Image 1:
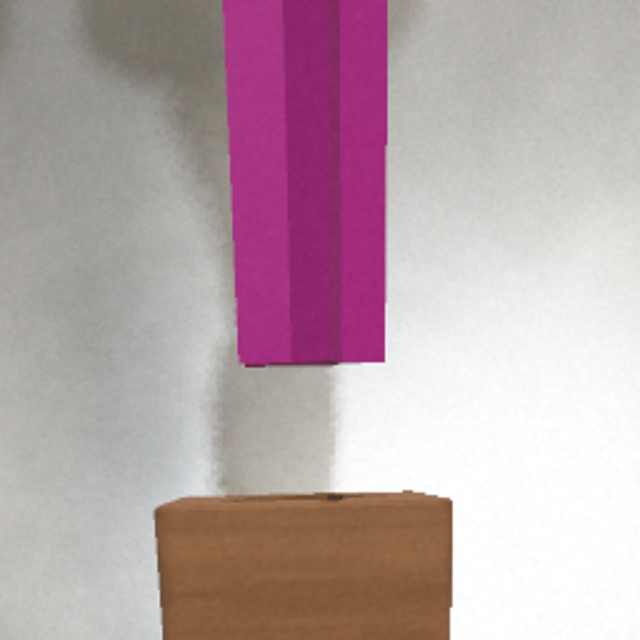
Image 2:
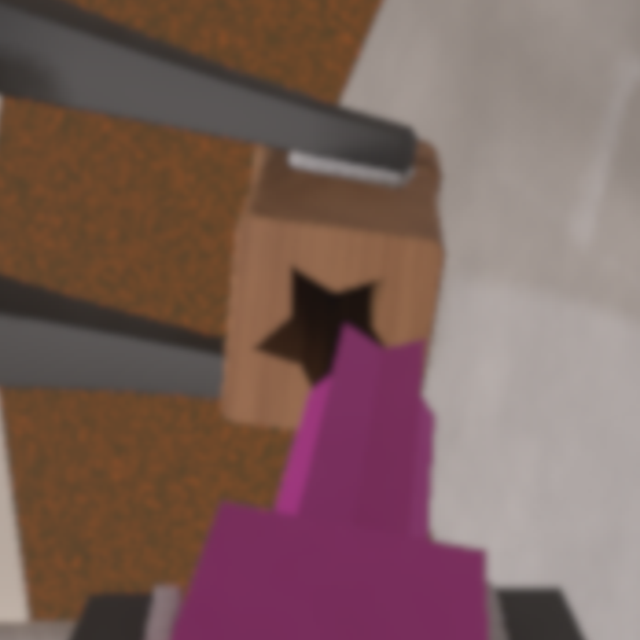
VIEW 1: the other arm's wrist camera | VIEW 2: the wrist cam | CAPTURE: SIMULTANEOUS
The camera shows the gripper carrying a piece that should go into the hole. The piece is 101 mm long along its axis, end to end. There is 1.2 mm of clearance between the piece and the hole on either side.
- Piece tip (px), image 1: (305, 364)
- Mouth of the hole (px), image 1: (301, 497)
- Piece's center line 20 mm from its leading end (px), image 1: (302, 175)
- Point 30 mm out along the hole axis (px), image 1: (294, 216)
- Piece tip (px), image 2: (375, 384)
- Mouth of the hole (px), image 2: (330, 335)
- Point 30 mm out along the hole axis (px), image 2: (322, 408)
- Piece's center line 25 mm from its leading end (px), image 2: (364, 453)
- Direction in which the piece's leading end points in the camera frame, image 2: [0.09, -0.51, 0.86]
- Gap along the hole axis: 15.5 mm
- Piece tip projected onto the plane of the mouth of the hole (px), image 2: (376, 348)
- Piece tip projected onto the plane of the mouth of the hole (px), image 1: (308, 495)
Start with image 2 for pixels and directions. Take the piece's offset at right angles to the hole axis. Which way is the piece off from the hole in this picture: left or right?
right
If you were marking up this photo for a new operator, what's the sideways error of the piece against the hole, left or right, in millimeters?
Right, 7.1 mm
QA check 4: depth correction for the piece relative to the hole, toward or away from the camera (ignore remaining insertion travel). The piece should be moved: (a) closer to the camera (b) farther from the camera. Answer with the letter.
a
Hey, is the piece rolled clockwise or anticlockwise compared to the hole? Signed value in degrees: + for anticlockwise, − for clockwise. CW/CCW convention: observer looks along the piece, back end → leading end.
-1.9
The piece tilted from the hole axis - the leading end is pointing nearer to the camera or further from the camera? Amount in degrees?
0.2° further
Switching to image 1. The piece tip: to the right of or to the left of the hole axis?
Right
